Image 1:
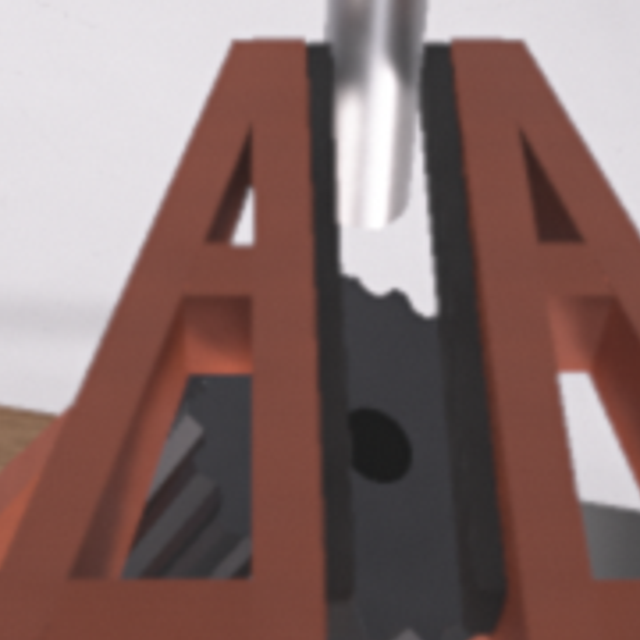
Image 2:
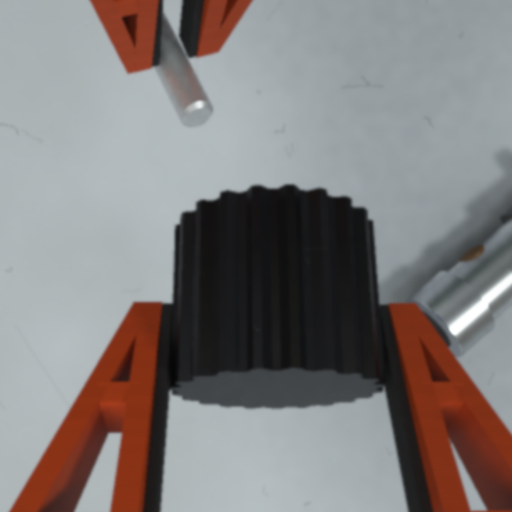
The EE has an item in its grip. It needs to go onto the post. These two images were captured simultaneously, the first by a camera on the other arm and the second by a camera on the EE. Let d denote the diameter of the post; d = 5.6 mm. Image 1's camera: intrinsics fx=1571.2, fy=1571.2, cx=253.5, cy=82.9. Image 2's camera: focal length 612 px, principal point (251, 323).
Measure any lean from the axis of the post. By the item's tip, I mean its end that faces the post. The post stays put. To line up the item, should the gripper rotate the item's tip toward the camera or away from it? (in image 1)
Rotate the tip 3° away from the camera.

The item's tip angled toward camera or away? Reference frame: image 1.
toward

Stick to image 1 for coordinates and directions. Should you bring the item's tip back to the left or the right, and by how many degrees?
The left, 24°

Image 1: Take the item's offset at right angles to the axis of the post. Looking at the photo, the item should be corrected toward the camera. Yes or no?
No

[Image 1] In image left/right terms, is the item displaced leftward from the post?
No

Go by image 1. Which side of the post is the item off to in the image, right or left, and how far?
Right, 2.0 mm

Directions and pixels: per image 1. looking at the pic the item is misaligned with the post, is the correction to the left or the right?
to the left
